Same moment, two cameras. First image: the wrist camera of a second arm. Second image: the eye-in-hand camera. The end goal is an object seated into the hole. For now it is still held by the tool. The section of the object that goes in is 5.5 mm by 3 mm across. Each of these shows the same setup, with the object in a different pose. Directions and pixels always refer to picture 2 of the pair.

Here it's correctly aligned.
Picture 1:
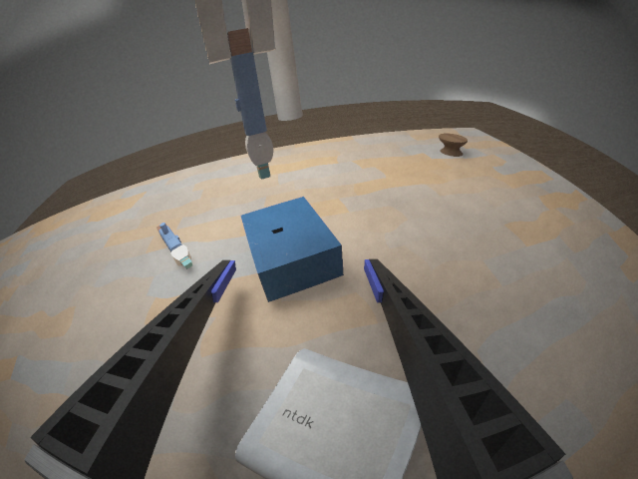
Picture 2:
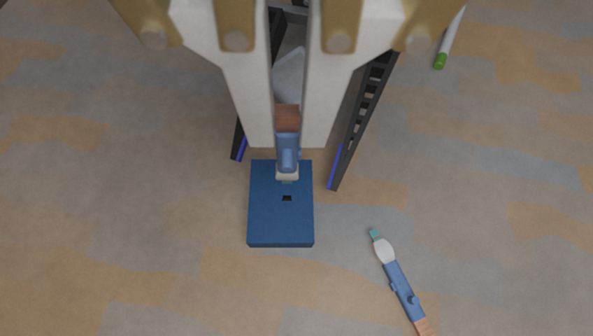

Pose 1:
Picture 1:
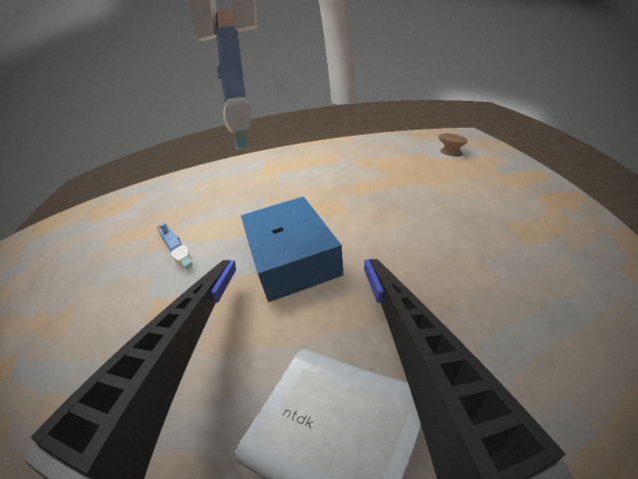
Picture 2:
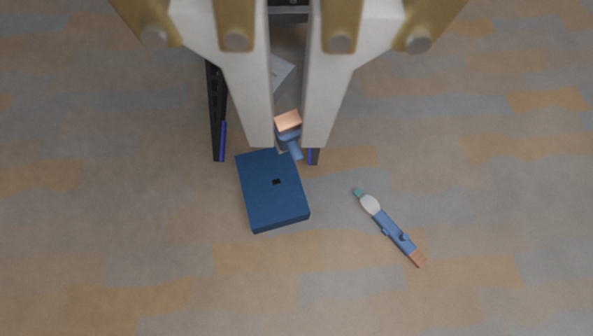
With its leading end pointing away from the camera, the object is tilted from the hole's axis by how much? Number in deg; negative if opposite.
19
